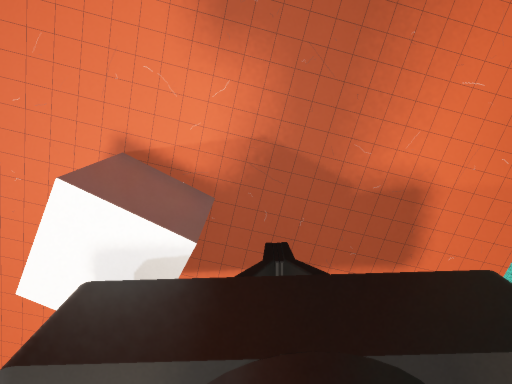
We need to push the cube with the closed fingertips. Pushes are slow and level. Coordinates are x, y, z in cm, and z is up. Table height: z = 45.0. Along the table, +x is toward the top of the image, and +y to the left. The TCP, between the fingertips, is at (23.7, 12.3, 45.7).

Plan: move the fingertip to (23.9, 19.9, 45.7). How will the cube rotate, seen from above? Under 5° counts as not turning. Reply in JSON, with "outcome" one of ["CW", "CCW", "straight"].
{"outcome": "CW"}

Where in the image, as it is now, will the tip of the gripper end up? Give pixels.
(138, 252)

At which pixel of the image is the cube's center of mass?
(131, 238)

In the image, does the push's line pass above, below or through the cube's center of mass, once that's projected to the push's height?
Below it

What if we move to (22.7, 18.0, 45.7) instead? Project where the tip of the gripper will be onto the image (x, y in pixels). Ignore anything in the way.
(176, 270)

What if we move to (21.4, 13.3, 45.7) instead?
(258, 290)

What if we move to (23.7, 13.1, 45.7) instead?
(262, 254)
